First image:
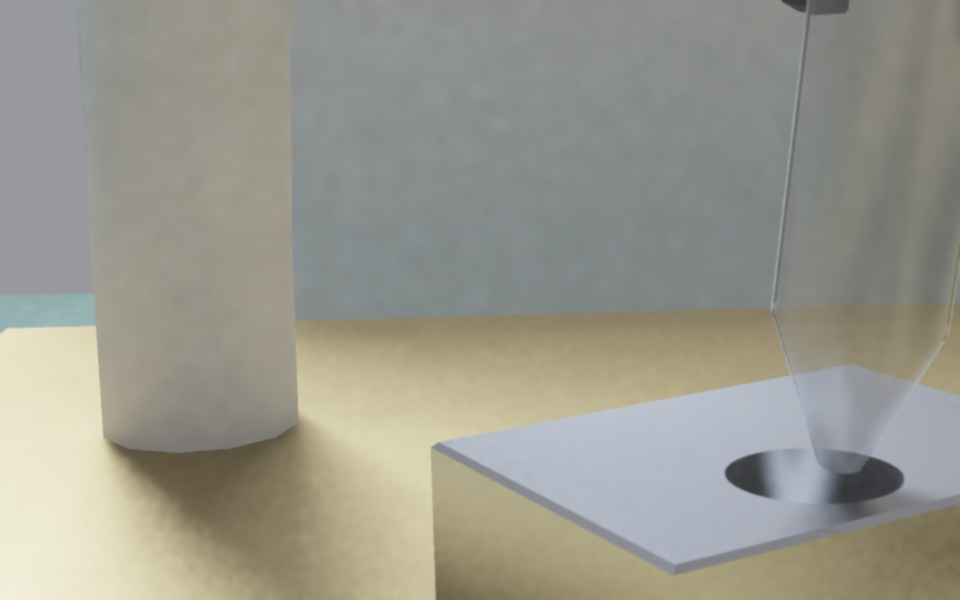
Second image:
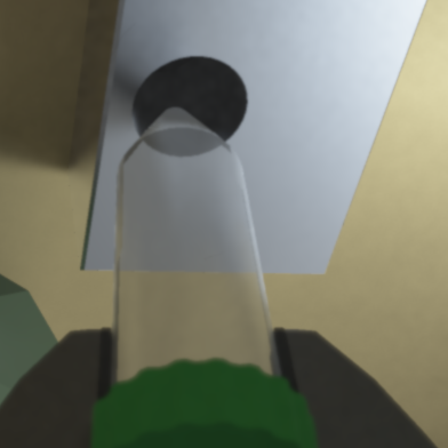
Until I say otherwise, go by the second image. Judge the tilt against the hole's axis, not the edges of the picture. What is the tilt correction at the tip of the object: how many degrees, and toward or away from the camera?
3° toward the camera
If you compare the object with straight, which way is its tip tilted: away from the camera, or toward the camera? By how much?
Away from the camera, 3 degrees
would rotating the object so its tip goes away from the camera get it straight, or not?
no
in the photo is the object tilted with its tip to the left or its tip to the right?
right
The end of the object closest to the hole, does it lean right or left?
It leans right.
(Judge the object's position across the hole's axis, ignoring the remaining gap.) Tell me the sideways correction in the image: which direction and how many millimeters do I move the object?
Right, 4 mm
